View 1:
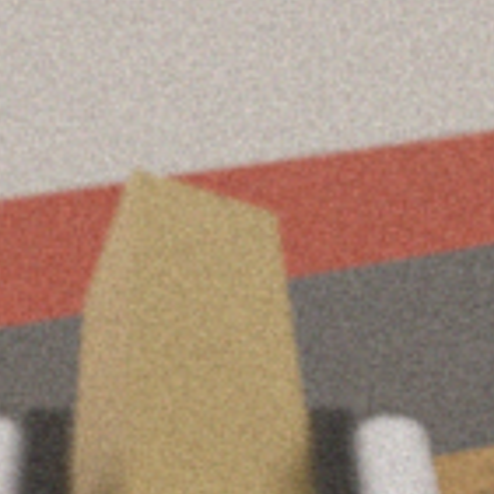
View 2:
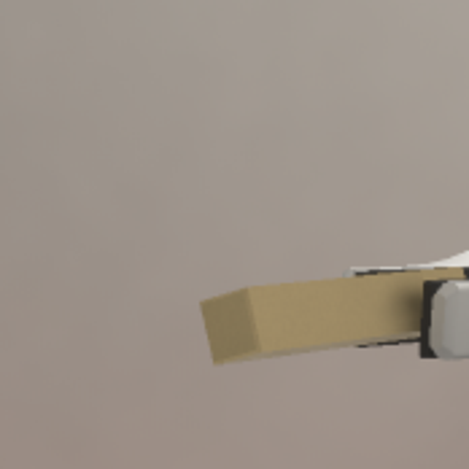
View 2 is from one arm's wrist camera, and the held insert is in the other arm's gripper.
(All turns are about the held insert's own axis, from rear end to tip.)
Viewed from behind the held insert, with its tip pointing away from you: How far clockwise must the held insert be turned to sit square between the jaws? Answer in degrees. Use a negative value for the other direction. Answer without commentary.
-19

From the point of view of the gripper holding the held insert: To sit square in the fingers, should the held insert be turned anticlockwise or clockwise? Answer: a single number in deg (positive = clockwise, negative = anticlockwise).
-19

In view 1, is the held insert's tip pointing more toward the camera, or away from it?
Away

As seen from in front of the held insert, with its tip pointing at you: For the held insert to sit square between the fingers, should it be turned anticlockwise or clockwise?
Clockwise

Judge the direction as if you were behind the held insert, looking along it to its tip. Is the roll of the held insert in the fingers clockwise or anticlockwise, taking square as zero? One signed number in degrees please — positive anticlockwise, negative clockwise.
-19
